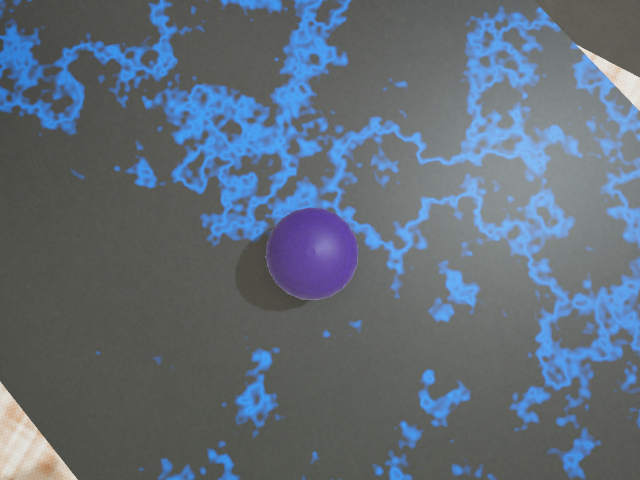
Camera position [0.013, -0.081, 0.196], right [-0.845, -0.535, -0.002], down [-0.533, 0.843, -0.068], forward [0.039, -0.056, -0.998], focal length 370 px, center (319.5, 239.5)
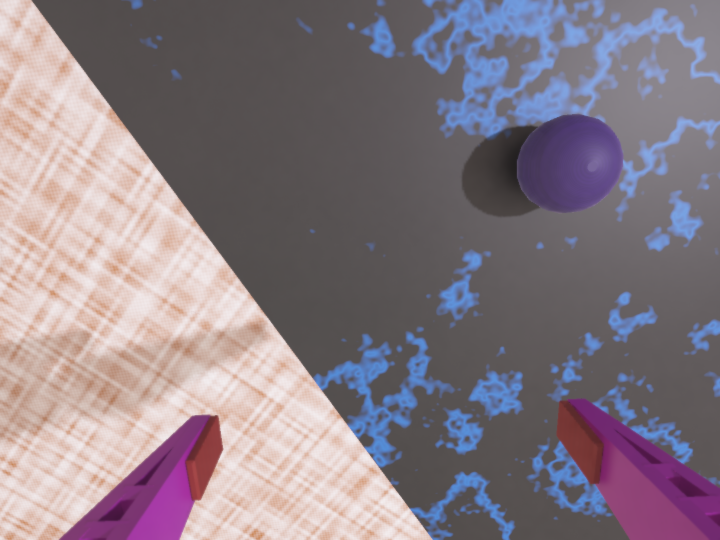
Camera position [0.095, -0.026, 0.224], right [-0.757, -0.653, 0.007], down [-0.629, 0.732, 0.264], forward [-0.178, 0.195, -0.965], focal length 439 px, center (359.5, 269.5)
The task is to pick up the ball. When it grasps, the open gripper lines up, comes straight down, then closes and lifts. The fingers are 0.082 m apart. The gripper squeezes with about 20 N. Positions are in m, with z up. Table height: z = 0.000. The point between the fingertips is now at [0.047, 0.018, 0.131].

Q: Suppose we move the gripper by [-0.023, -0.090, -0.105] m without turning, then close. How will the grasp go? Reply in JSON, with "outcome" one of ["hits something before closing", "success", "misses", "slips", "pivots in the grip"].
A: {"outcome": "success"}

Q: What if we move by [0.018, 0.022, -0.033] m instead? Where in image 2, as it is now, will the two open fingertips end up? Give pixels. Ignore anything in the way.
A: [165, 381] and [421, 370]

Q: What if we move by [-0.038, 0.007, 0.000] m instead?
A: [323, 531] and [635, 518]

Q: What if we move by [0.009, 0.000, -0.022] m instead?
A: [218, 366] and [501, 353]

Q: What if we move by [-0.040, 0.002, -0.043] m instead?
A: [346, 424] and [576, 415]

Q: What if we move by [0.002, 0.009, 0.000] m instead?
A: [191, 451] and [522, 437]

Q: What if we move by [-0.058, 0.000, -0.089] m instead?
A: [380, 382] and [556, 375]

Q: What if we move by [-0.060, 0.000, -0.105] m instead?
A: [381, 369] and [545, 362]

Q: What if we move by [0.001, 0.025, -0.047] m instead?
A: [216, 395] and [445, 386]
